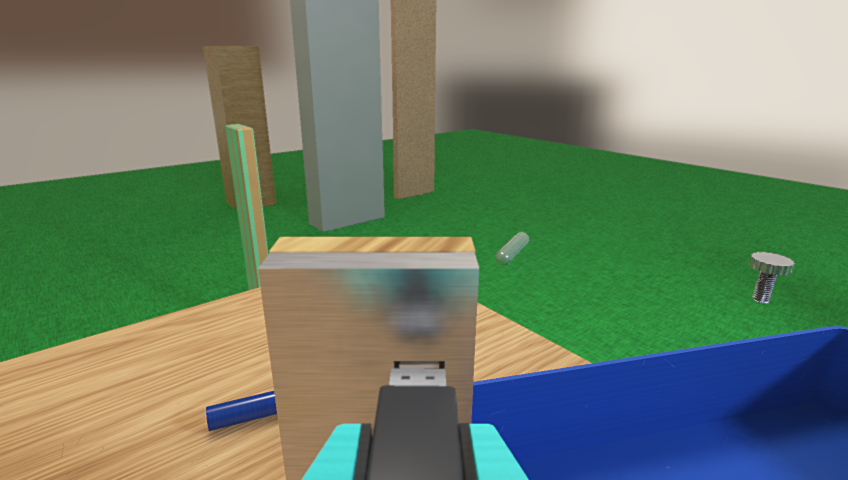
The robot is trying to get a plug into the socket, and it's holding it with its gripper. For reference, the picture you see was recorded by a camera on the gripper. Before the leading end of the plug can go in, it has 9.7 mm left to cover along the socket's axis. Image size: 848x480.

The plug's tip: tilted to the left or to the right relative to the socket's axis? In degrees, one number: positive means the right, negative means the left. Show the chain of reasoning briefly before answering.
Tip at (418, 375)
30 mm back along its center line: (415, 463)
If it were straight, that would be at (418, 467)
The difference has a component of 3.0 px to the left
At about 4.93 px/mm, that's 3.0 / 4.93 = 0.6 mm
Its tail end leans asin(0.6 / 30) = 1° that way, so its tip points to the right
Answer: 1
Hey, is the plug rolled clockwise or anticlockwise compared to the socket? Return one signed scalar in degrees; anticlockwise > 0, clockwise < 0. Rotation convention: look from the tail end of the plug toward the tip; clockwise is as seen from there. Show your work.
Across its tip, its midline runs from (391, 375) to (444, 375)
Matched to the socket, that would run from (391, 375) to (444, 375)
So it's rolled about 0°
Answer: 0
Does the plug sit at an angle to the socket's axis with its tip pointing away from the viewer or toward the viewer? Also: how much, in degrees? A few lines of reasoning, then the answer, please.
If it were straight, the plug would be seen about 37° from end-on
It's seen about 35° from end-on
Its tail end leans 37 - 35 = 2° toward the viewer, so its tip points away from the viewer
Answer: Away, 2 degrees
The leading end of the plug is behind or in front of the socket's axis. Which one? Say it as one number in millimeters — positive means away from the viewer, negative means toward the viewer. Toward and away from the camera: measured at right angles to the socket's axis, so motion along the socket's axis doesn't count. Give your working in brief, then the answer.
Tip at (418, 375), socket at (419, 368)
Gap along the axis ≈ 9.7 mm
Pushed straight in, it lands at (418, 353)
Its miss has a component of 14.5 px toward the viewer
Scale that way ≈ 2.97 px/mm
Offset = 14.5 / 2.97 = 4.9 mm
Answer: -4.9
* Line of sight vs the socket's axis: 36 degrees
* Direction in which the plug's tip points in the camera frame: [0.01, -0.32, 0.95]
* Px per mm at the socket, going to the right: 3.5
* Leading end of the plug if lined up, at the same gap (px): (419, 390)
